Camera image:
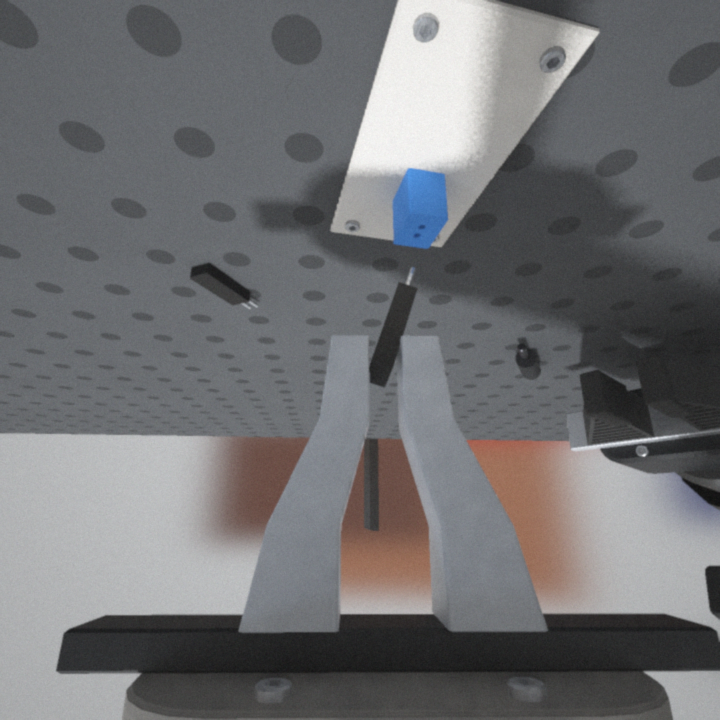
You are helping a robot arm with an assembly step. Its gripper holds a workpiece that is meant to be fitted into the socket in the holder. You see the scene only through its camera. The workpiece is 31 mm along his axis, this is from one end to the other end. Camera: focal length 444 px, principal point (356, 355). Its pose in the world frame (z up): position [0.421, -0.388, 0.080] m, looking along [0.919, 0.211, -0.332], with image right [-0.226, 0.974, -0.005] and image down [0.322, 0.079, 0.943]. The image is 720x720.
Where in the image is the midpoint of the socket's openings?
(419, 231)
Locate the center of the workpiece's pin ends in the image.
(411, 274)
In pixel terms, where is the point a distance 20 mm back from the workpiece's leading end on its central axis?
(391, 335)
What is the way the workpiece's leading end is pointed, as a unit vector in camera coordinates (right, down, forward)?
[0.29, -0.76, 0.59]
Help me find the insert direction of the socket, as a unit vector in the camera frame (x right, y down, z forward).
[0.00, -0.94, 0.33]
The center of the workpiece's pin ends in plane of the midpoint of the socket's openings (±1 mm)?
No
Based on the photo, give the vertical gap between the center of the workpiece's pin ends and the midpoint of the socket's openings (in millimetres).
11
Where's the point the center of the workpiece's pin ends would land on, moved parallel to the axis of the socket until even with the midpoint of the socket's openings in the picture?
(409, 237)
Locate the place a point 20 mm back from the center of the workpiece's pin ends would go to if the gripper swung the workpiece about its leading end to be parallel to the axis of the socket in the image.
(414, 352)
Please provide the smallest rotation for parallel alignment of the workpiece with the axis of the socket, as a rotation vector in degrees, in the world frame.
[-20, 14, 0]
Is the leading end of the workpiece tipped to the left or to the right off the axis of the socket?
Right
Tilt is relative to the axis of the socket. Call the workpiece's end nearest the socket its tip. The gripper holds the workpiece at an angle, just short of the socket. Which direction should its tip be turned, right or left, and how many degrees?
Left, 14 degrees
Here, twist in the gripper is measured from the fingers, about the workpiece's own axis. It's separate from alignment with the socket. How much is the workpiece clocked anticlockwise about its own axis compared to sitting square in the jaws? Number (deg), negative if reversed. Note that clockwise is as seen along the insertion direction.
-8
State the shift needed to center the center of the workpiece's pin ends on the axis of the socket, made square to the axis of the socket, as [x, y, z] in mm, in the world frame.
[-2.9, 1.6, 0.0]
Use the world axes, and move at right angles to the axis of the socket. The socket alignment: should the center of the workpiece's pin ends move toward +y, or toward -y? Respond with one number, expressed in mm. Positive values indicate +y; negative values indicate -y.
2
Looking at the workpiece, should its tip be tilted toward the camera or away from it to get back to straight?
toward
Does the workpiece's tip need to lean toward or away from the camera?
It needs to lean toward the camera.
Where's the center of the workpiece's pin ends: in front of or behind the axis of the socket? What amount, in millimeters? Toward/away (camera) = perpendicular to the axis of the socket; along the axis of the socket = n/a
2 mm behind
